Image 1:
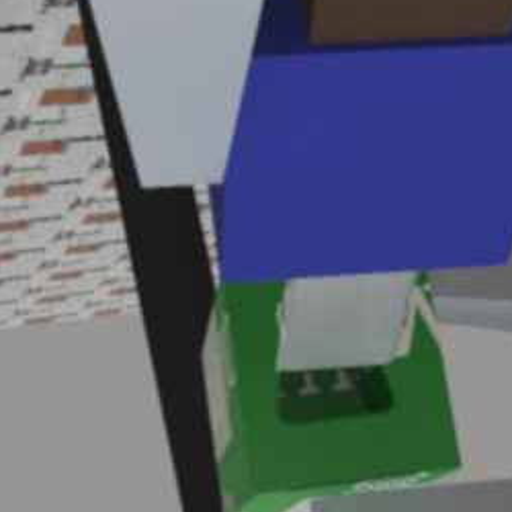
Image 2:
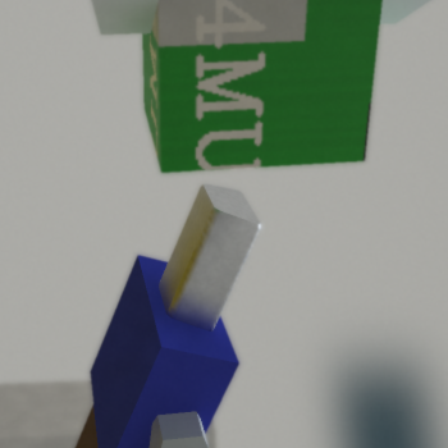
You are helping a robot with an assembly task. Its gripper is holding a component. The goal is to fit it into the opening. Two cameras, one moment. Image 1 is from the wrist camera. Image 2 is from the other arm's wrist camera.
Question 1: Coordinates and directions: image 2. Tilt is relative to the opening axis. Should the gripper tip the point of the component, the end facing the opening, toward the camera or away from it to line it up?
Toward the camera
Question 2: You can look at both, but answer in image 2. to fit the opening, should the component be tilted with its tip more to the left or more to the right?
left
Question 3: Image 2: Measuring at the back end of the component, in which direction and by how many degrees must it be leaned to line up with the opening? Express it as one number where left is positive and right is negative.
-21°
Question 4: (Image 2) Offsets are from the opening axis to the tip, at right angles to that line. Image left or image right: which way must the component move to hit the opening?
Image right
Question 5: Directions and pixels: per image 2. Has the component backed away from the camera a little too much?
Yes
